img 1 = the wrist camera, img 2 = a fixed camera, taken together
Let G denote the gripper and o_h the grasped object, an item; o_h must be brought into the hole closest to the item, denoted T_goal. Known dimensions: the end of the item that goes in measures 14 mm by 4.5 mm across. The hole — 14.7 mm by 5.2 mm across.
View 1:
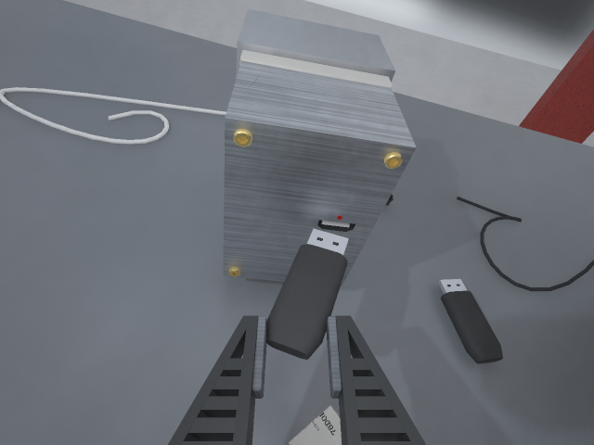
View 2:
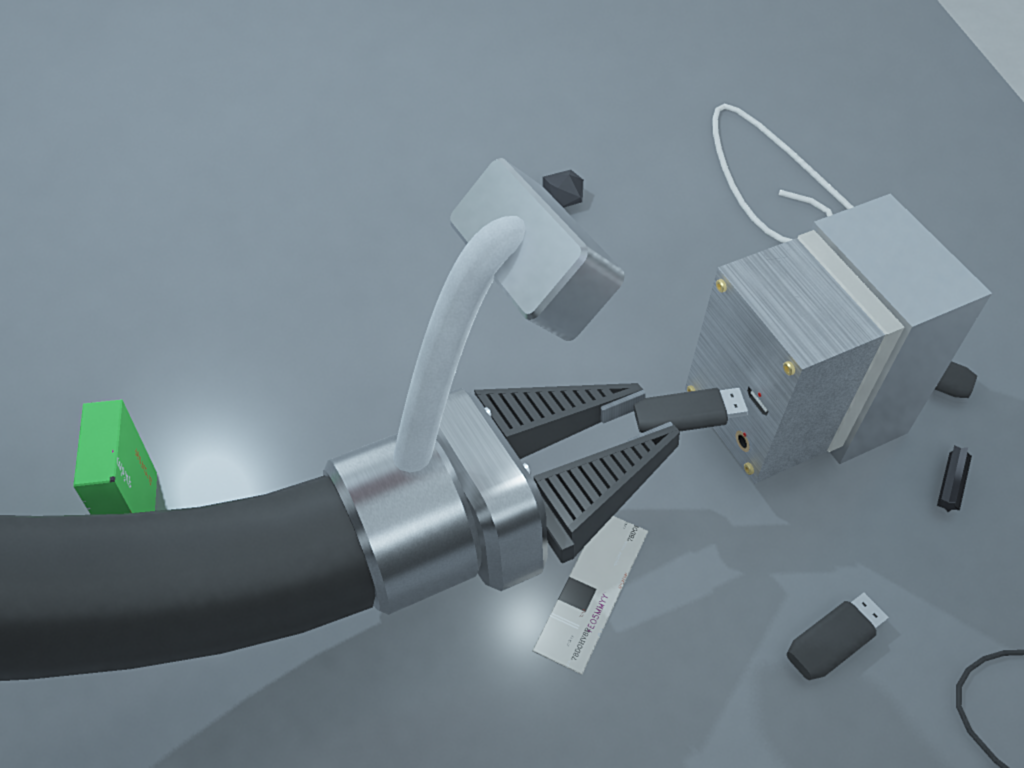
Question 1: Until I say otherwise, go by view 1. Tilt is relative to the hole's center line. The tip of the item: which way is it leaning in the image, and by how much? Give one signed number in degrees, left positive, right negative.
-20.6°
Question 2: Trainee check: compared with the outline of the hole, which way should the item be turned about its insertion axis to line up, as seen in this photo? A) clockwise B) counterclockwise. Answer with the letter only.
A
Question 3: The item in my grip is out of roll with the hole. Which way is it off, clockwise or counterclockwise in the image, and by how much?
Counterclockwise, by 10.0°.
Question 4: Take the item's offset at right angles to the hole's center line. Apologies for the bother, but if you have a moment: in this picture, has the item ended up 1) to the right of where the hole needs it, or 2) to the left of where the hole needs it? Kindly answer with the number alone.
2
